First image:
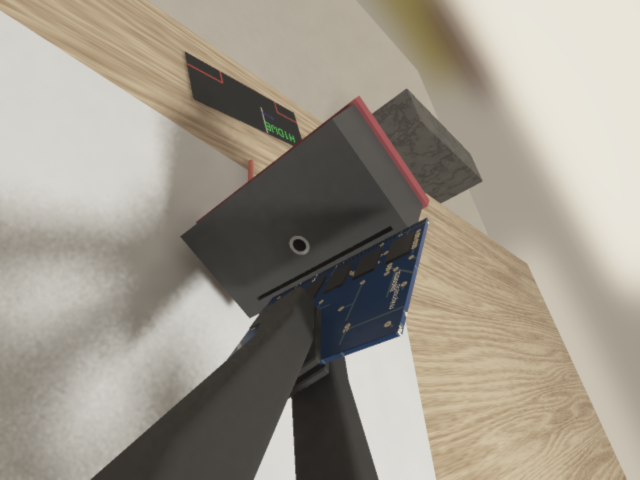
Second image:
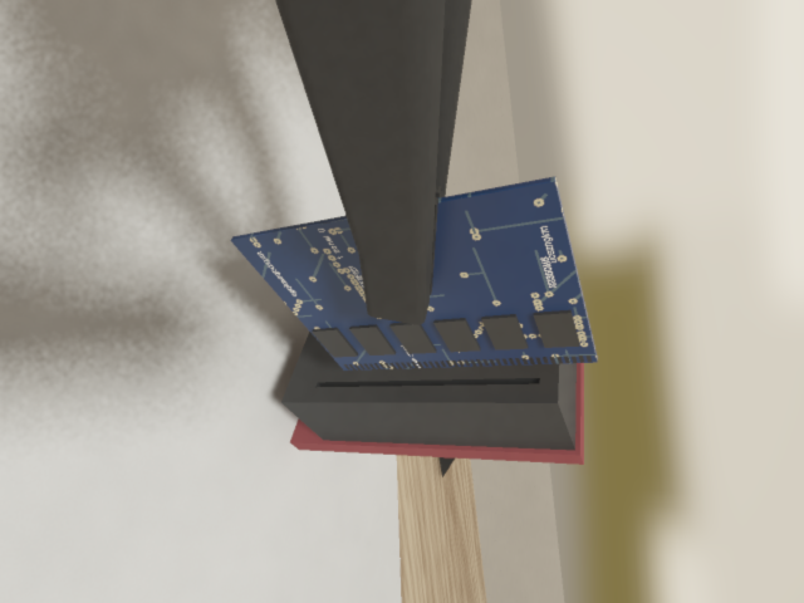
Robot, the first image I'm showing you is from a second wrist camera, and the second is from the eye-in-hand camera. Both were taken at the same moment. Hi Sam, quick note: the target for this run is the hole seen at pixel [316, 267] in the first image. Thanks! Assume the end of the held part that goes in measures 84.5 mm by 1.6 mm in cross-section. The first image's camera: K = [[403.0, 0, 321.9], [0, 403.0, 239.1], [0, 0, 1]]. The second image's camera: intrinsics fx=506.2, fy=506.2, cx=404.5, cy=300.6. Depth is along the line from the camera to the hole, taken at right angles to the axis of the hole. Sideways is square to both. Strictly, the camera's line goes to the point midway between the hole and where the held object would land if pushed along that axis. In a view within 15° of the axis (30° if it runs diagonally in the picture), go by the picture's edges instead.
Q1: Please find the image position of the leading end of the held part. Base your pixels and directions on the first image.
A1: (340, 263)
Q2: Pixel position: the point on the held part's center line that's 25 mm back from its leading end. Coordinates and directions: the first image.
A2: (322, 297)
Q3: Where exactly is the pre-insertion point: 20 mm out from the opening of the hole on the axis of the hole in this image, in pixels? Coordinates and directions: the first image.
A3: (301, 291)
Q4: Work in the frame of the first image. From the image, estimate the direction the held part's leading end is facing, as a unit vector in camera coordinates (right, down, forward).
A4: [0.32, -0.46, 0.83]
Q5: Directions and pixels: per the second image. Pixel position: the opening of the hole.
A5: (416, 383)
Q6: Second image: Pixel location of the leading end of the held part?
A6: (457, 365)
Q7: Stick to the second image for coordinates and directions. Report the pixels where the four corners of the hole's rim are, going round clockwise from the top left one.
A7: (320, 382), (535, 378), (534, 384), (318, 387)
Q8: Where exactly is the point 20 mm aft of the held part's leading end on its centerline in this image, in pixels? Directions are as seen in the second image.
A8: (435, 328)
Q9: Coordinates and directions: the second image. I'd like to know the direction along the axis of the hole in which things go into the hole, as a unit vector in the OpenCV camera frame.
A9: [0.39, 0.63, 0.68]
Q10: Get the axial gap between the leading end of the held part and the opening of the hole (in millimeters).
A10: 11 mm
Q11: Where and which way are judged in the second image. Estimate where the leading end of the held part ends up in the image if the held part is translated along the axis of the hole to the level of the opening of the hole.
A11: (467, 382)
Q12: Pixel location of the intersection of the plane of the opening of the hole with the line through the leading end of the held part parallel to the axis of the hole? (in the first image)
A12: (347, 251)
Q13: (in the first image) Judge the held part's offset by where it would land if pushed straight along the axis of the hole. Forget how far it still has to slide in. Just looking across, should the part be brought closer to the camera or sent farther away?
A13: farther away
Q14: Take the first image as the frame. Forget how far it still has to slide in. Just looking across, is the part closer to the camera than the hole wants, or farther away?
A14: closer
